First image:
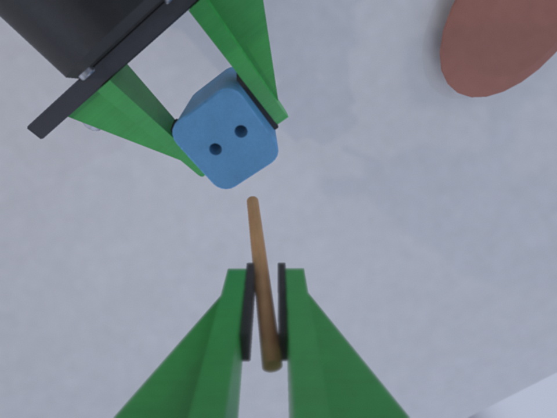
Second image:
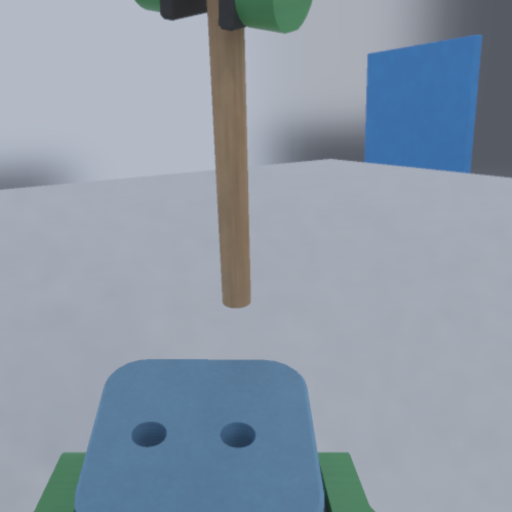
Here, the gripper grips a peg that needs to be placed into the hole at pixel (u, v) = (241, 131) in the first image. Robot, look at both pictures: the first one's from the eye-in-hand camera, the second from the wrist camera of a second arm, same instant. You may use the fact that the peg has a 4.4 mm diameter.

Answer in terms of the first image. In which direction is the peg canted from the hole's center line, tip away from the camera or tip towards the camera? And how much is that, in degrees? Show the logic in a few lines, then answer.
If it were straight, the peg would be seen about 31° from end-on
It's seen about 32° from end-on
Its tail end leans 32 - 31 = 1° away from the camera, so its tip points towards the camera
Final answer: Towards, 1°
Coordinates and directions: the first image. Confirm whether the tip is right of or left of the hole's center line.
Right
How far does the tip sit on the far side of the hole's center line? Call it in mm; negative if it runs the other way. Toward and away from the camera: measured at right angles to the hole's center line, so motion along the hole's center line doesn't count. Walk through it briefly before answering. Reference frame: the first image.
The first image: tip at (252, 201), hole at (241, 131)
The second image: tip at (236, 301), hole at (149, 434)
Let g be the gap along the axis, d the offset away from the first image's camera, and s the offset to the right in the first image
s ≈ 5.4 mm
In the first image it looks 24.9 mm out along the axis: 0.34 g + 0.94 d - 0.06 s = 24.9
In the second image it looks 18.5 mm out along the axis: 0.71 g + 0.45 d + 0.54 s = 18.5
Solving: g = 6.4 mm, d = 24.5 mm
Final answer: 24.5
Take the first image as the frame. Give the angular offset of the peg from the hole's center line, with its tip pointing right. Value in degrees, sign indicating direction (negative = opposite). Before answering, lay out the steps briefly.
Tip at (252, 201)
50 mm back along its center line: (265, 305)
If it were straight, that would be at (251, 303)
The difference has a component of 14.2 px right
At about 3.93 px/mm, that's 14.2 / 3.93 = 3.6 mm
Its tail end leans asin(3.6 / 50) = 4° that way, so its tip points left
Final answer: -4
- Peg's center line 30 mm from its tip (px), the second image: (228, 96)
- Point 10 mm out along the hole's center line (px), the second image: (143, 374)
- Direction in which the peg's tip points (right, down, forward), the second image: [0.05, 0.85, 0.52]
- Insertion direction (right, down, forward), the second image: [0.00, 0.82, 0.57]
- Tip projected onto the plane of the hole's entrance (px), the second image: (236, 334)
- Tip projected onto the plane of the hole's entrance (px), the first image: (252, 192)
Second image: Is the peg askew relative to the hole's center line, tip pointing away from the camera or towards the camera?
Towards
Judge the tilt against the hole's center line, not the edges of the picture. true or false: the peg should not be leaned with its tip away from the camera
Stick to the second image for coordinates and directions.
false
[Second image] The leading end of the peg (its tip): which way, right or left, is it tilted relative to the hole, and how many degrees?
Right, 2°
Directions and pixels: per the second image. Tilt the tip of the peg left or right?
Left
